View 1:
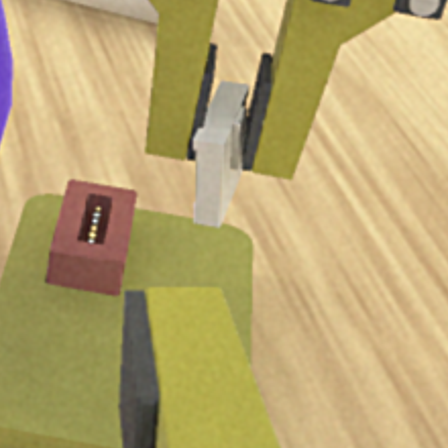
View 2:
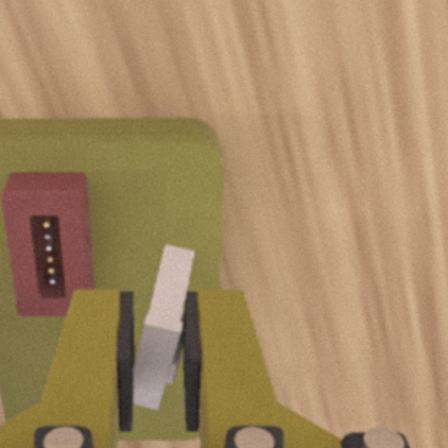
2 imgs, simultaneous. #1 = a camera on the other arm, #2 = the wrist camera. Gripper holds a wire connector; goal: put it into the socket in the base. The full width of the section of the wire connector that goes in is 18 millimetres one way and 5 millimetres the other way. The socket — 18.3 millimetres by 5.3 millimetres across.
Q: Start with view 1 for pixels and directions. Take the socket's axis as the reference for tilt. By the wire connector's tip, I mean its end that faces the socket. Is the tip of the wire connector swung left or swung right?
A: It's swung right.
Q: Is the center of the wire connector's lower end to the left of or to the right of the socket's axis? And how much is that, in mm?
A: 22.6 mm right
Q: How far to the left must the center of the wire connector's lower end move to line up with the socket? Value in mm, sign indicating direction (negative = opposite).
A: +22.6
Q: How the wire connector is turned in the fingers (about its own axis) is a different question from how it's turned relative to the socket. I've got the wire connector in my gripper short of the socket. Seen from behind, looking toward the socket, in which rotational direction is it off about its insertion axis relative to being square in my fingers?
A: Clockwise
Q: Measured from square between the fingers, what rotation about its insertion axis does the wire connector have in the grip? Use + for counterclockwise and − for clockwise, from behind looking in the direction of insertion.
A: -10°
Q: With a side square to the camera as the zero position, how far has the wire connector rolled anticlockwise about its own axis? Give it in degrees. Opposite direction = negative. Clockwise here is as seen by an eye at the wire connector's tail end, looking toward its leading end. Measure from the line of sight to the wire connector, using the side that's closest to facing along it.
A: -13
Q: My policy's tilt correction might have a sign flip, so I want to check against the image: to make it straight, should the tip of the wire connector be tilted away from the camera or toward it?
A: The tip should be tilted toward the camera.
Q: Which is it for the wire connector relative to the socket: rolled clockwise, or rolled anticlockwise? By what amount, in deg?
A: 11° clockwise
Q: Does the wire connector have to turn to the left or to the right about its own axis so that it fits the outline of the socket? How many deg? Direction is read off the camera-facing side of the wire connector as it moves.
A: 11° right
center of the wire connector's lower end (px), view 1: [218, 197]
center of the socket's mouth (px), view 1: [95, 218]
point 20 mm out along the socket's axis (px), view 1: [110, 128]
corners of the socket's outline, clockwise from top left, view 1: [88, 192], [113, 197], [104, 245], [76, 240]
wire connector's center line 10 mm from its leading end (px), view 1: [220, 155]
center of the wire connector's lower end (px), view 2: [170, 284]
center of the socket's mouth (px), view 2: [48, 258]
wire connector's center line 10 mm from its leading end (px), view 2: [161, 324]
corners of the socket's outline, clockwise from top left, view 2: [29, 215], [58, 215], [66, 298], [39, 298]
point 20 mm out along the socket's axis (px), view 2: [33, 323]
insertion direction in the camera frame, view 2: [0.01, -0.57, 0.82]
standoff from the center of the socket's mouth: 9.3 mm
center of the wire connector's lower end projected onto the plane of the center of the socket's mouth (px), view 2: [169, 256]
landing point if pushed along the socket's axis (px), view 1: [209, 237]
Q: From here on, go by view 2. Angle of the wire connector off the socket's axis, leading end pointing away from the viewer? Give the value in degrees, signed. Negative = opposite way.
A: -10
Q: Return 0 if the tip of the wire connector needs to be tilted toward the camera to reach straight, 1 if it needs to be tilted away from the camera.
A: 1
